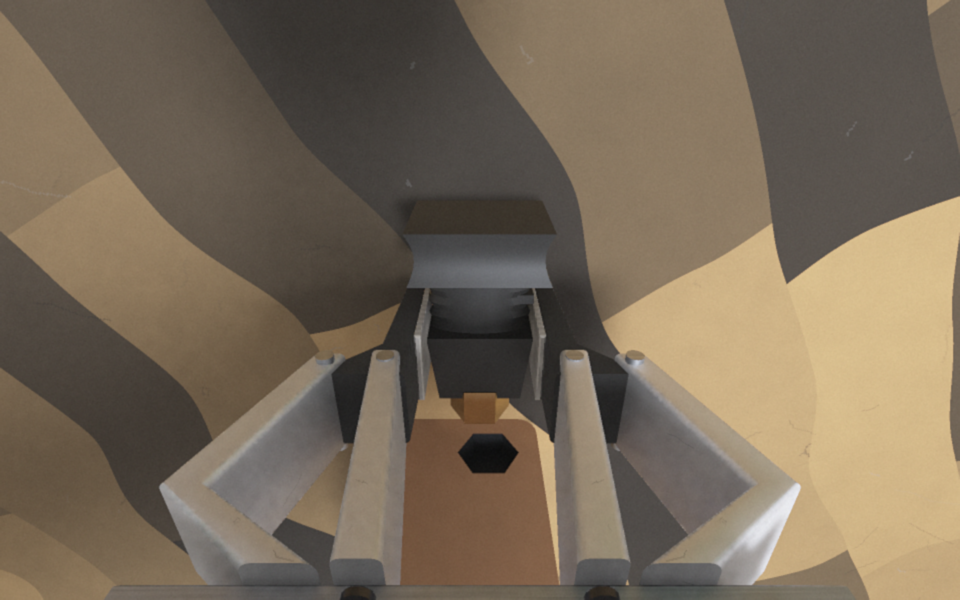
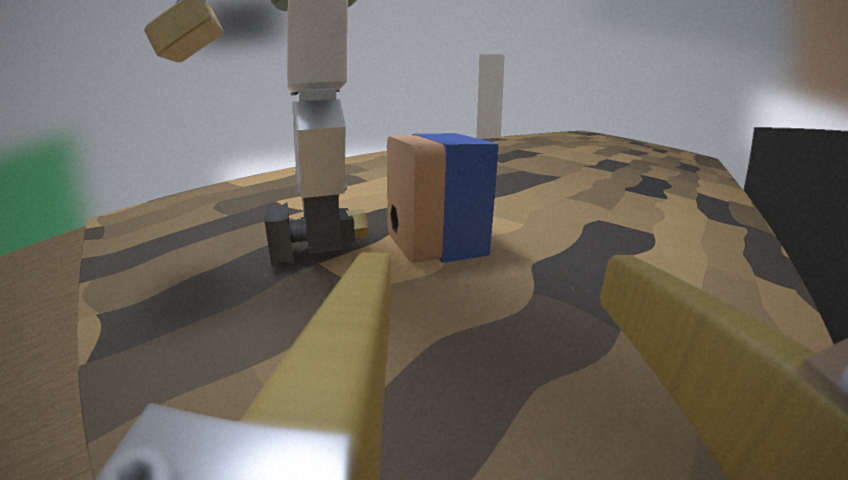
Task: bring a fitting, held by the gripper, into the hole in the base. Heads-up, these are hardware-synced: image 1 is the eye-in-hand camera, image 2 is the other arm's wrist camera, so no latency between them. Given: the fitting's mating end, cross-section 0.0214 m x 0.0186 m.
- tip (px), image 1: x=479, y=407
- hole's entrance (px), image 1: x=488, y=452
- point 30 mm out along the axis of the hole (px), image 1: x=488, y=391
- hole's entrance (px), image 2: x=394, y=219
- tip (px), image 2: x=365, y=222
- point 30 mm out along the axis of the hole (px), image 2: x=356, y=223
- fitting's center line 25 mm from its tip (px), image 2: x=332, y=226
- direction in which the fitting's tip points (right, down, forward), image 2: [0.94, -0.12, 0.33]
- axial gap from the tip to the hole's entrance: 23.2 mm
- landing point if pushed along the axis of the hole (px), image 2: x=395, y=219
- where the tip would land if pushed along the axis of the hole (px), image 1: x=479, y=454
